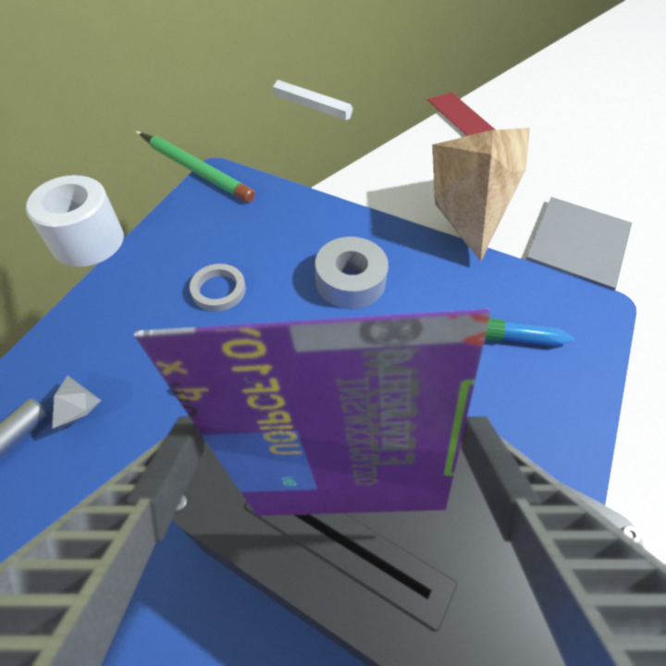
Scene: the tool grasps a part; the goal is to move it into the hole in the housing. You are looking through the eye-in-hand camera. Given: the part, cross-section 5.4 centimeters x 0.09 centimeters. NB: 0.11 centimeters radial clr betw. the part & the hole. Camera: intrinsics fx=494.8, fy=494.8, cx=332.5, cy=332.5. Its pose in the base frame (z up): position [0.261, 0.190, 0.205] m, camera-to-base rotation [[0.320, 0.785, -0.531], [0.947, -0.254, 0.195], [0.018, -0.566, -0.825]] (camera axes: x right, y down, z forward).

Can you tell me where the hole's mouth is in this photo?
(347, 543)
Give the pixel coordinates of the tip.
(350, 511)
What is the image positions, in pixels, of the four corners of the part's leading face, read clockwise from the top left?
(262, 512), (440, 507), (440, 510), (261, 516)
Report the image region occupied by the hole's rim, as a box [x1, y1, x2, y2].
[269, 492, 432, 600]
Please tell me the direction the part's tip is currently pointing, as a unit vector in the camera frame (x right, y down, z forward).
[0.10, 0.61, 0.78]
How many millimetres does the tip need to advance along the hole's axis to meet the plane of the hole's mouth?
Unclear when looking along the axis: about 13 to 31 mm. A side view would settle it.
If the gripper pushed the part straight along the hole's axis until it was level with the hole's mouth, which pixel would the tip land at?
(347, 526)
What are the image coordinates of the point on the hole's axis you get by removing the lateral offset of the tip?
(349, 529)
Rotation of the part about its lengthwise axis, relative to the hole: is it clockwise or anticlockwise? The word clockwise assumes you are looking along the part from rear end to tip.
Anticlockwise
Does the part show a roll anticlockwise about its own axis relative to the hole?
Yes
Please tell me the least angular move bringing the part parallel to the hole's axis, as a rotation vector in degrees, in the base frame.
[-5, 6, 0]
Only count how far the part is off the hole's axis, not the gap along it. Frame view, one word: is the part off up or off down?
up
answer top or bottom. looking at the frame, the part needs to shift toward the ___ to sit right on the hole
bottom
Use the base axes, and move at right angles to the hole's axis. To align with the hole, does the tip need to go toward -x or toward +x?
+x
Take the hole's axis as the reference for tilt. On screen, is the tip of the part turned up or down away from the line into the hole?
down
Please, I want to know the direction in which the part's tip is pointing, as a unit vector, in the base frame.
[0.10, 0.09, -0.99]
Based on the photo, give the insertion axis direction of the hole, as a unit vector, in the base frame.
[0.00, 0.00, -1.00]
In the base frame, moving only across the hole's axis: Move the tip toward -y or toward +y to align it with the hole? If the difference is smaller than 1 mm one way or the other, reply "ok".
-y
